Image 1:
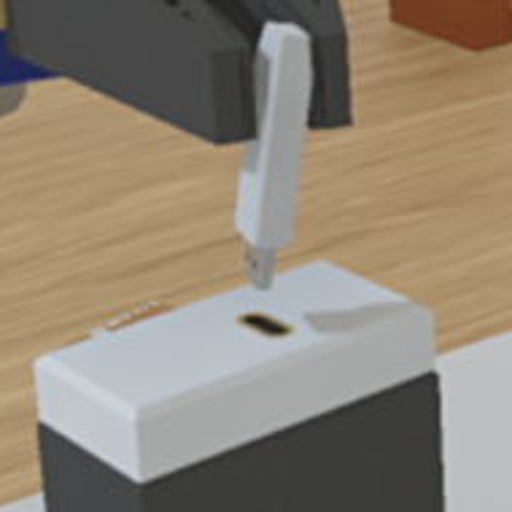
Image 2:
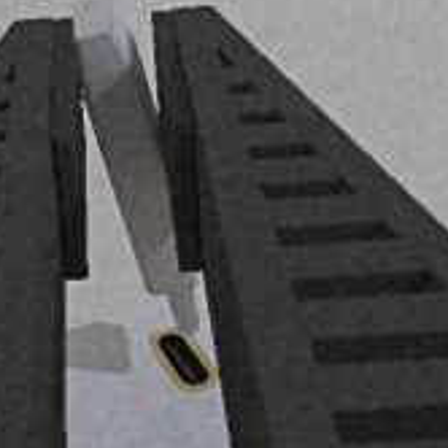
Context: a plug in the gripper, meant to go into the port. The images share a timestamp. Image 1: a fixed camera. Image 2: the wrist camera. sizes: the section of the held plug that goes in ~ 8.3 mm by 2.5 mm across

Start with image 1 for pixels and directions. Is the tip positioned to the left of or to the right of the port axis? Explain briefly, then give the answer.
Tip at (256, 282), port at (265, 325)
Gap along the axis ≈ 6.8 mm
Pushed straight in, it lands at (259, 325)
Its miss has a component of 5.7 px to the left
Scale that way ≈ 6.81 px/mm
Offset = 5.7 / 6.81 = 0.8 mm
So: Left
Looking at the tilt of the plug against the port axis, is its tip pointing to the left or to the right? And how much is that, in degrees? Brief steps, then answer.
Tip at (256, 282)
30 mm back along its center line: (280, 82)
If it were straight, that would be at (243, 87)
The difference has a component of 37.6 px to the right
At about 7.03 px/mm, that's 37.6 / 7.03 = 5.3 mm
Its back end leans asin(5.3 / 30) = 10° that way, so its tip points to the left
So: Left, 10°
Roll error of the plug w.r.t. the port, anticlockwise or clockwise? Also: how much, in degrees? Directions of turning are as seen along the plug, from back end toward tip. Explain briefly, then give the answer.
Across its tip, its midline runs from (248, 282) to (265, 282)
Matched to the port, that would run from (249, 283) to (263, 281)
So it's rolled about 21° clockwise
So: Clockwise, 21°
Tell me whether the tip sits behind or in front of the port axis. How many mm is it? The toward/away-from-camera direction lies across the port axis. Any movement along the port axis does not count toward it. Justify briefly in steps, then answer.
Image 1: tip at (256, 282), port at (265, 325)
Image 2: tip at (186, 309), port at (182, 358)
Let g be the gap along the axis, d the offset away from image 1's camera, and s the offset to the right in image 1
s ≈ -0.8 mm
In image 1 it looks 6.3 mm out along the axis: 0.91 g + 0.41 d = 6.3
In image 2 it looks 5.0 mm out along the axis: 0.77 g - 0.63 d + 0.13 s = 5.0
Solving: g = 6.8 mm, d = 0.2 mm
So: Behind, 0.2 mm
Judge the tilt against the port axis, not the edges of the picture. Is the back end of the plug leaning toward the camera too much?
No
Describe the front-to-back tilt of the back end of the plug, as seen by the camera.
Leaning away from the camera
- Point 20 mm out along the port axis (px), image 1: (256, 198)
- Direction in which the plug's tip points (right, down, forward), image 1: [-0.12, 0.96, 0.23]
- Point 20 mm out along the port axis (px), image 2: (172, 204)
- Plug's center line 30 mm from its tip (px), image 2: (114, 81)
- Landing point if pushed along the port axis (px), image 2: (189, 360)
